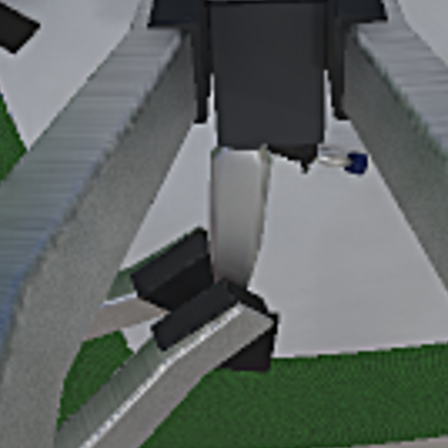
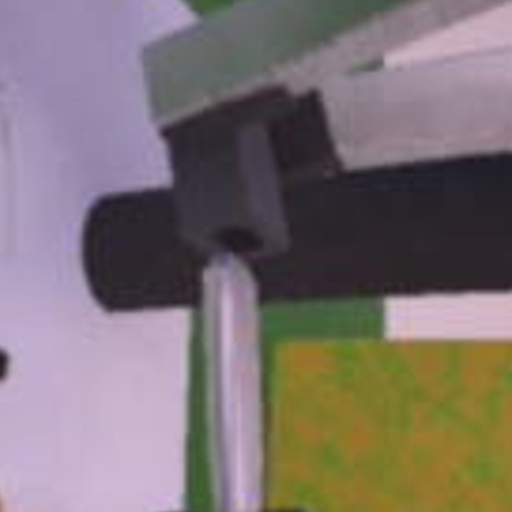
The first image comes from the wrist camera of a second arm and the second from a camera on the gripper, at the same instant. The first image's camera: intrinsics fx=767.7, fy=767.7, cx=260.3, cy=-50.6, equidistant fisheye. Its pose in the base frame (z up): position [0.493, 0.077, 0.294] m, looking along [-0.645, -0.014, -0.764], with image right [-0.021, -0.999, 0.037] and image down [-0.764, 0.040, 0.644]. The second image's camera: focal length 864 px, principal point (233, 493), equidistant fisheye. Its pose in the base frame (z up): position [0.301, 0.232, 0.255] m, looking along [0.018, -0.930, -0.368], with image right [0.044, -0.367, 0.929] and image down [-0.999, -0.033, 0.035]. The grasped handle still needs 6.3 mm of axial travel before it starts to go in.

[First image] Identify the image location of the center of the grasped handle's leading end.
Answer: (242, 144)
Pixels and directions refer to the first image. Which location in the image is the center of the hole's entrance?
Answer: (270, 122)
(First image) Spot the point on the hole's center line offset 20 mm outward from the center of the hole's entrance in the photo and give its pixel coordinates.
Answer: (272, 185)
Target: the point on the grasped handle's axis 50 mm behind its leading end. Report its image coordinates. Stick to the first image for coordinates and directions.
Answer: (233, 264)
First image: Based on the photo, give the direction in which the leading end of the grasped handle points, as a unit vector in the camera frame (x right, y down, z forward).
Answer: [0.07, -0.84, -0.54]
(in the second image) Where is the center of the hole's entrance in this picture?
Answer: (237, 241)
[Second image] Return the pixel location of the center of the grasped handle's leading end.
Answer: (229, 261)
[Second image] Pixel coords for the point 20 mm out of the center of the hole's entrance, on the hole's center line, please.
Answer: (253, 333)
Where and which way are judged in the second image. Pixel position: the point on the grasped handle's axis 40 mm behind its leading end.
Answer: (236, 462)
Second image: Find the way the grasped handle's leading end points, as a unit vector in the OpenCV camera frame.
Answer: [-0.03, -0.99, 0.15]
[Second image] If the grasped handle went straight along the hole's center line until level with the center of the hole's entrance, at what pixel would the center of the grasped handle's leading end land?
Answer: (224, 232)
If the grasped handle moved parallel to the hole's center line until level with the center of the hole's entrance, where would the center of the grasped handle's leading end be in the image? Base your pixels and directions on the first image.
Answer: (241, 123)
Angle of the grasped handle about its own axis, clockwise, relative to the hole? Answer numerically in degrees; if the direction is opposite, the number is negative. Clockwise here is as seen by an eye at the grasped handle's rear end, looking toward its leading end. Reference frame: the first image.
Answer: -3
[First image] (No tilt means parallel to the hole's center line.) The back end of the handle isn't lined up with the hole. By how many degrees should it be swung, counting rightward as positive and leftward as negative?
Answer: +5°
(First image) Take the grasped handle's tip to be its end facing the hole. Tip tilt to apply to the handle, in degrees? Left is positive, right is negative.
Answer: +5°
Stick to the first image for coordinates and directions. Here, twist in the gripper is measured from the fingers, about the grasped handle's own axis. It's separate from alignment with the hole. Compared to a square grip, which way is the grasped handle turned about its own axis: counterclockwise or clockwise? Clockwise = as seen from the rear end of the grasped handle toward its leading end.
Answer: Counterclockwise
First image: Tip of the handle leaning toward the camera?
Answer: Yes
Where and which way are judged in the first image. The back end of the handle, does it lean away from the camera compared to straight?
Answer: Yes
